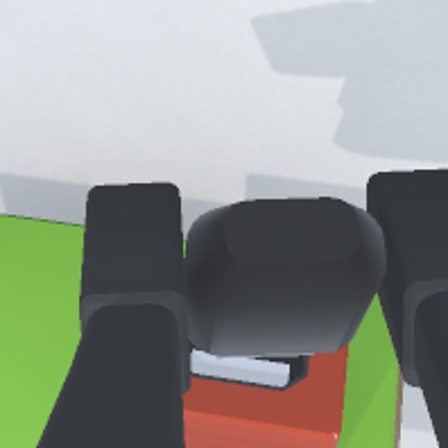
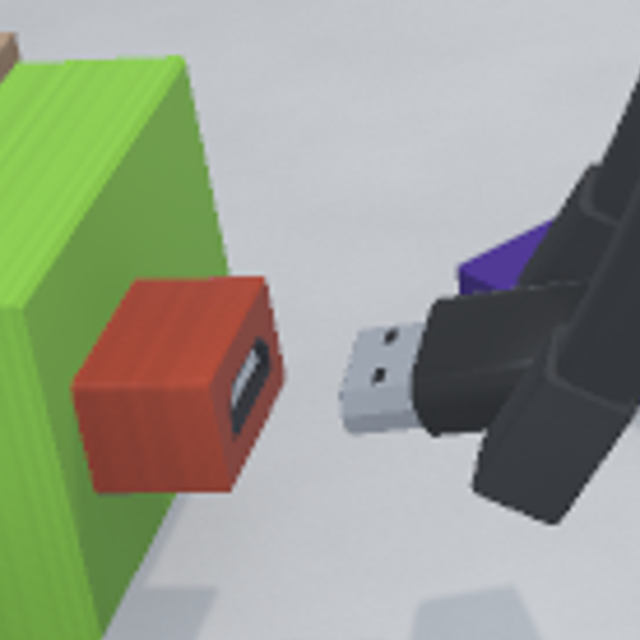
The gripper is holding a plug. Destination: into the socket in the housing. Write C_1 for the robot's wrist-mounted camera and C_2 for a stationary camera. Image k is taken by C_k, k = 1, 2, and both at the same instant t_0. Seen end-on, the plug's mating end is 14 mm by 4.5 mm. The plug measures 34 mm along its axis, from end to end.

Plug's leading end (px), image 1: [263, 335]
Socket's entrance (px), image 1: [240, 360]
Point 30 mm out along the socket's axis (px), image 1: [248, 243]
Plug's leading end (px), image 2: [355, 375]
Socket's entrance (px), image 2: [249, 382]
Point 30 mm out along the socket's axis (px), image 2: [514, 378]
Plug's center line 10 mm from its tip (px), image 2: [441, 365]
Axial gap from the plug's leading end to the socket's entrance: 13.1 mm
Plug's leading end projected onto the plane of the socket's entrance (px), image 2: [240, 377]
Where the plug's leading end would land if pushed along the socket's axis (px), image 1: [258, 380]
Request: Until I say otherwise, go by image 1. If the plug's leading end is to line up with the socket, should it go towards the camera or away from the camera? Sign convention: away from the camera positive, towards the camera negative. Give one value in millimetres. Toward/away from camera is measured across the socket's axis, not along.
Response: +2.2
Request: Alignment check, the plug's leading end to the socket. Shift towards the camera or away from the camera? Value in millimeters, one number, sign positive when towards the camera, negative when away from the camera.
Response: -2.2
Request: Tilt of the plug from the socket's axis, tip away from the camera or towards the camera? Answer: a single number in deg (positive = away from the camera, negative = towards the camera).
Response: +8
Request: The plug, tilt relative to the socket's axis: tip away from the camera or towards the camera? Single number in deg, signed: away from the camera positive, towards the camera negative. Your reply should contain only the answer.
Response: +8
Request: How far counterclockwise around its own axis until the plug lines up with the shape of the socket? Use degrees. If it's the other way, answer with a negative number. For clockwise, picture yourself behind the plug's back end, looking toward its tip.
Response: -11
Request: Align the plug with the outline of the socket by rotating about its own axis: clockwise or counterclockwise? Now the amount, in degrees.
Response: 11 deg clockwise
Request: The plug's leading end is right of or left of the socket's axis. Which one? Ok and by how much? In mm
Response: 2.3 mm right
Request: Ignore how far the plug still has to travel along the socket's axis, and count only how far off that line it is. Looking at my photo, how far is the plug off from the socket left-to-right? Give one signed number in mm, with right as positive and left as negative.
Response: +2.3 mm
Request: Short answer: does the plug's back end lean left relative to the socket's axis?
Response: No
